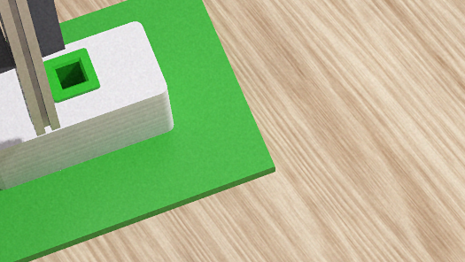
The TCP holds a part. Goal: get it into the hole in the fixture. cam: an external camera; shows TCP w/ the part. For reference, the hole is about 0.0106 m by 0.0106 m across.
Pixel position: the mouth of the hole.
(70, 74)
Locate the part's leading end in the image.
(44, 122)
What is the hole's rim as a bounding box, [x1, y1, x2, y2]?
[54, 59, 86, 88]
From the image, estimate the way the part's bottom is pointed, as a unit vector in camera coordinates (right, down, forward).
[0.00, 0.50, 0.86]
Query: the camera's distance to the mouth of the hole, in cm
68.8 cm
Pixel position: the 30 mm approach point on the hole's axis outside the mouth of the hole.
(59, 37)
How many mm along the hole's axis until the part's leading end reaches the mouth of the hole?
17 mm
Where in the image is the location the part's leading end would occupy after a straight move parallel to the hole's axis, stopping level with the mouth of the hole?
(51, 141)
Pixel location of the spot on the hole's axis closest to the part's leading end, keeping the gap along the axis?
(64, 53)
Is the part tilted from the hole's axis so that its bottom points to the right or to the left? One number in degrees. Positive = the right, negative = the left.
-1.1
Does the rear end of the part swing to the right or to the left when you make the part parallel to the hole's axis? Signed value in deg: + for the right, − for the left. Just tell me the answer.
-1.1
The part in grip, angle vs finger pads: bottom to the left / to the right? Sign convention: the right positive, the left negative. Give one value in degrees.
-1.1
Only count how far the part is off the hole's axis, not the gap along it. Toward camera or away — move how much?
29 mm away from the camera.
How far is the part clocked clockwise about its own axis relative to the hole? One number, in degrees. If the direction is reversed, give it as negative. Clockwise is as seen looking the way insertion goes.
-2.4
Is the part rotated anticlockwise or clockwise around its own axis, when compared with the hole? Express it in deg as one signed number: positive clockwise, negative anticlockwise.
-2.4
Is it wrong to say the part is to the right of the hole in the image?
Yes
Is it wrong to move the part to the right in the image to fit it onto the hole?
No
